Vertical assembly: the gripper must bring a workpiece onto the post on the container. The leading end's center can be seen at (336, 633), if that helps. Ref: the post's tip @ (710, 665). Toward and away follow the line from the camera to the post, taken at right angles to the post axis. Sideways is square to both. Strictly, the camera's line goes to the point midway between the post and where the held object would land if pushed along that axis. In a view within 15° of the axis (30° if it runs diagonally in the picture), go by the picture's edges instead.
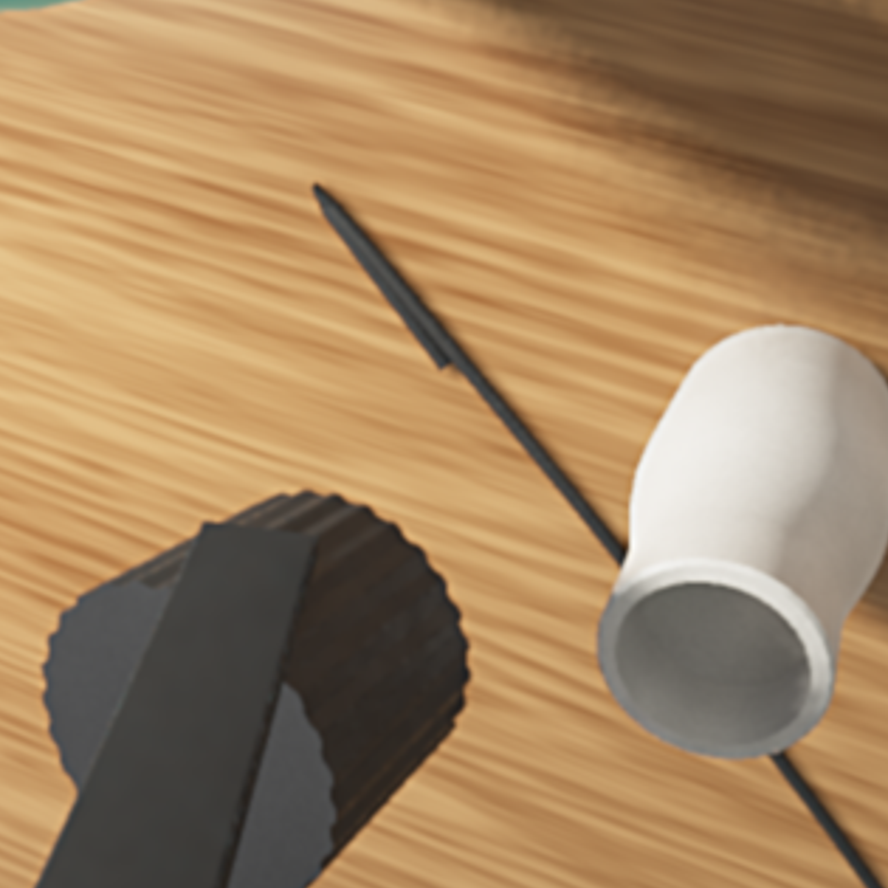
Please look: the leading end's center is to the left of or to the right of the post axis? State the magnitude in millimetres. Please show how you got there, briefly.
Leading end at (336, 633), post at (710, 665)
Gap along the axis ≈ 20.2 mm
Pushed straight on, it lands at (406, 551)
Its miss has a component of 319.8 px to the left
Scale that way ≈ 7.67 px/mm
Offset = 319.8 / 7.67 = 41.7 mm
=> 41.7 mm left
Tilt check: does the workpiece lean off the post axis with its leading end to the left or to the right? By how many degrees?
8 degrees right
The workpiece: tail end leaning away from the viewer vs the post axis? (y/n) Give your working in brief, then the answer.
Leading end at (336, 633)
10 mm back along its center line: (285, 672)
If it were straight, that would be at (293, 682)
The difference has a component of 3.6 px toward the viewer
At about 6.4 px/mm, that's 3.6 / 6.4 = 0.6 mm
Its tail end leans asin(0.6 / 10) = 3° that way, so its leading end points away from the viewer
=> No
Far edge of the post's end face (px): (658, 738)
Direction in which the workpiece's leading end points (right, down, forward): [0.43, -0.31, 0.85]
